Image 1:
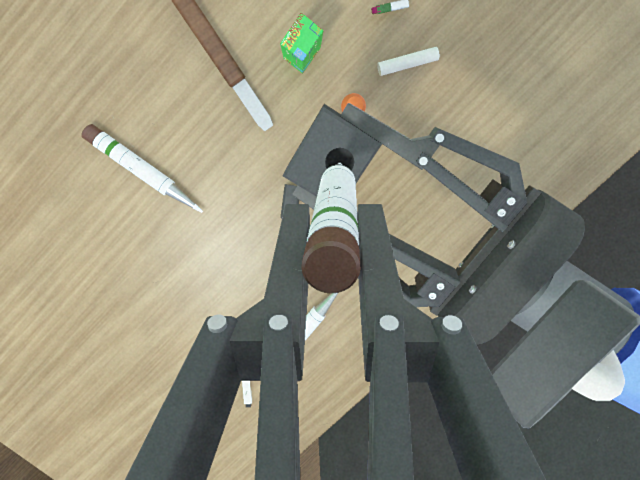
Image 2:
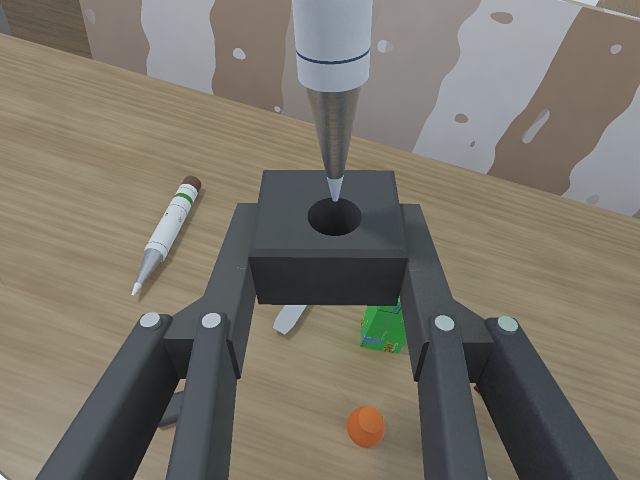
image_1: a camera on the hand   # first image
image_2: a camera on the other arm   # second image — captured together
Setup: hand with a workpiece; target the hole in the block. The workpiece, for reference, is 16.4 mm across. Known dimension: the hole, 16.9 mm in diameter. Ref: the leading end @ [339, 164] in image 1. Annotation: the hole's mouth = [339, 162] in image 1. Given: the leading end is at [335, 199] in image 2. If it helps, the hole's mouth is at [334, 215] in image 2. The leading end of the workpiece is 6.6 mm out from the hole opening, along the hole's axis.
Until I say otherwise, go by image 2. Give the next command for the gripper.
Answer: It's lined up and straight, so slide it straight in.
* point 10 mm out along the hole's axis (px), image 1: [339, 166]
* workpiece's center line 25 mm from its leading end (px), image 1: [338, 175]
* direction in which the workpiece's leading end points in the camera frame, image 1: [0.06, -0.39, 0.92]
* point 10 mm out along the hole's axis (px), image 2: [335, 191]
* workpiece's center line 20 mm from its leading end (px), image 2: [334, 142]
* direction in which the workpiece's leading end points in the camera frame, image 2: [0.04, 0.68, 0.73]
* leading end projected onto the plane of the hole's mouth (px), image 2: [334, 215]
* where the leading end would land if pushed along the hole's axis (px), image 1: [339, 162]
